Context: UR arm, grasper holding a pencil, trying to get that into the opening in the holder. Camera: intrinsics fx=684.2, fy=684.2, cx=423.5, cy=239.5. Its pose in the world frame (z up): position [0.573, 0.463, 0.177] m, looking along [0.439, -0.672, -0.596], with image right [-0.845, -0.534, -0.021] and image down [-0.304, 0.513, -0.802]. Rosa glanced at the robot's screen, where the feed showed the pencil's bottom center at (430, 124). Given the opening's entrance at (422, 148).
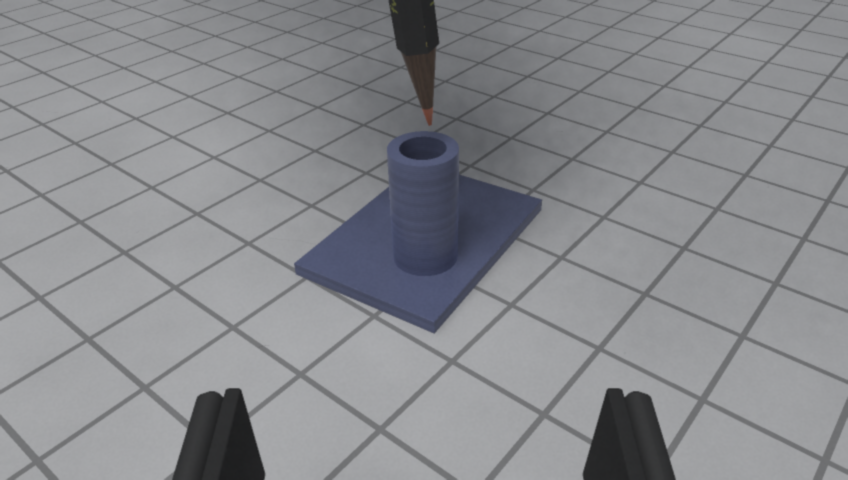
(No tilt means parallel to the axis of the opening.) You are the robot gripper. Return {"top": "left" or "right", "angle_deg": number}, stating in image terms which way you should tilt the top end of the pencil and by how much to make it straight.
{"top": "right", "angle_deg": 7}
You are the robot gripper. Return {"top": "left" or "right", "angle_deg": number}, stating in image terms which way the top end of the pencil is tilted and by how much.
{"top": "left", "angle_deg": 7}
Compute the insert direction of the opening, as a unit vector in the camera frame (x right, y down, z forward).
[0.02, 0.80, 0.60]
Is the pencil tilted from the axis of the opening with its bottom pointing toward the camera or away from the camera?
Away
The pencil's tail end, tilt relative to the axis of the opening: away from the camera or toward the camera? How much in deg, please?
Toward, 5°
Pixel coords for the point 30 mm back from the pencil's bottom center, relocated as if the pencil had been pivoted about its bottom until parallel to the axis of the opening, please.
(428, 14)
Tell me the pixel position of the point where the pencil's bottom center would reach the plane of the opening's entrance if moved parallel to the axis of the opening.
(430, 144)
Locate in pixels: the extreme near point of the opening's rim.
(422, 160)
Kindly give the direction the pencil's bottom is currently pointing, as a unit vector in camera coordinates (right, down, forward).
[0.14, 0.74, 0.65]
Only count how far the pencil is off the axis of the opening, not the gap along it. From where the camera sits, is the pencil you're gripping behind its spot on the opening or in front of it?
Behind
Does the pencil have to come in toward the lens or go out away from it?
in
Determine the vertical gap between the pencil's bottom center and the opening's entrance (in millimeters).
6.2 mm
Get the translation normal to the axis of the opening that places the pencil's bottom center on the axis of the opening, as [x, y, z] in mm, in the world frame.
[0.8, 2.6, 0.0]
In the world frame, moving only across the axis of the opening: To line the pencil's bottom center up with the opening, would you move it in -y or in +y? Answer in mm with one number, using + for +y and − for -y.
2.6
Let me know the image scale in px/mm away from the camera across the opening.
1.8
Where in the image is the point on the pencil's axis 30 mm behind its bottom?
(414, 19)
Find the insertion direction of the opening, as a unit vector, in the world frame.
[0.00, 0.00, -1.00]
